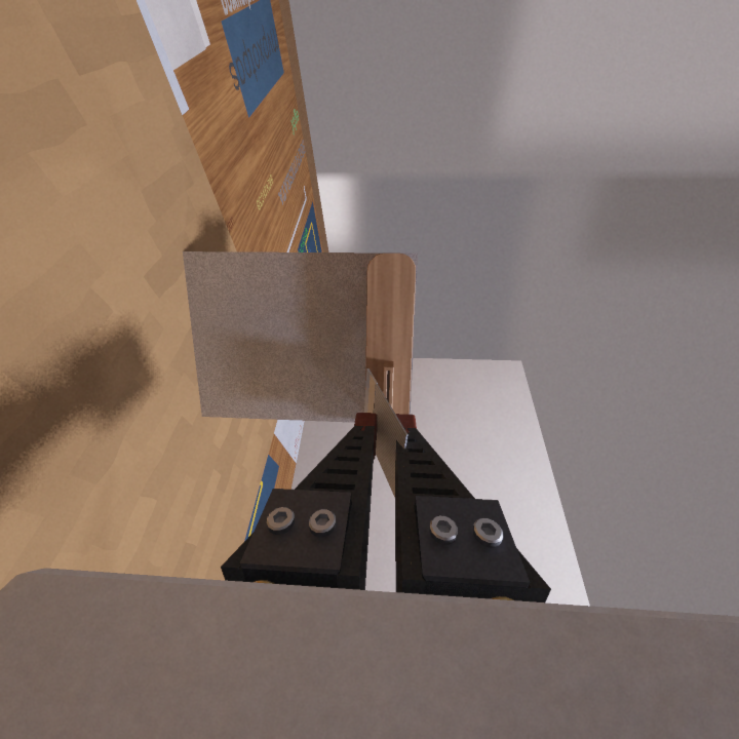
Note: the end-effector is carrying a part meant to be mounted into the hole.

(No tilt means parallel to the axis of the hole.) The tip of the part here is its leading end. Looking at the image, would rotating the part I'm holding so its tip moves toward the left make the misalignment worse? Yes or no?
Yes
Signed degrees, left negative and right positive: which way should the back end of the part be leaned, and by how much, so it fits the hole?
-23.0°
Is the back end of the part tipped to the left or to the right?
right
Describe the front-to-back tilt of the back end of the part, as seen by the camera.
Leaning away from the camera
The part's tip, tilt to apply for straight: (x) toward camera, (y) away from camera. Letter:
y
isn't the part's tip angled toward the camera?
yes
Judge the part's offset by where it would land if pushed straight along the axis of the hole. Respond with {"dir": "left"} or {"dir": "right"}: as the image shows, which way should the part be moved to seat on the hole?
{"dir": "right"}
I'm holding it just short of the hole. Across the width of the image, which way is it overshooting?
To the left.
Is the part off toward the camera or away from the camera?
toward the camera
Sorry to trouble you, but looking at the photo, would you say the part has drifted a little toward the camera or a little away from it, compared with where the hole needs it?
toward
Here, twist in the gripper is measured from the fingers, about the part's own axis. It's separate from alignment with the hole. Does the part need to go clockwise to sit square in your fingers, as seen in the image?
No
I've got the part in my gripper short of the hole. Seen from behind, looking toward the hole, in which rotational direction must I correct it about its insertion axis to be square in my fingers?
Counter-clockwise
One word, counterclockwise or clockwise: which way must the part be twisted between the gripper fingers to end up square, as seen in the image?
counterclockwise
